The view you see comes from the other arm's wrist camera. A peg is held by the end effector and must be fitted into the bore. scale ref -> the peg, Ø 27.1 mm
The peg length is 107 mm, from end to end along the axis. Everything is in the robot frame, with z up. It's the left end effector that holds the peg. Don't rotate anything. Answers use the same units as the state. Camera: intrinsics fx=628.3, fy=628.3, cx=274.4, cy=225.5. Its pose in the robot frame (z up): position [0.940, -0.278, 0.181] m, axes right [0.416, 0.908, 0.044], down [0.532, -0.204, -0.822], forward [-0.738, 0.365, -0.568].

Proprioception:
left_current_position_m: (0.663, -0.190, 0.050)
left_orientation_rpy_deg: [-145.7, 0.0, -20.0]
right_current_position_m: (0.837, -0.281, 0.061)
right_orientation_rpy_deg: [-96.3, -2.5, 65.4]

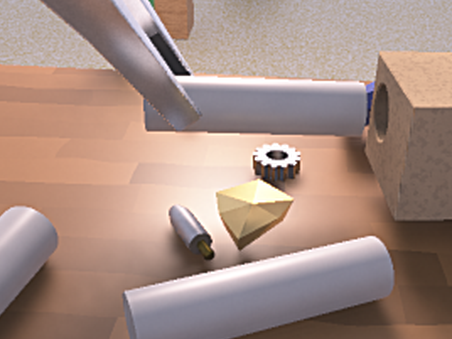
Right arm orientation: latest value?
[-96.3, -2.5, 65.4]
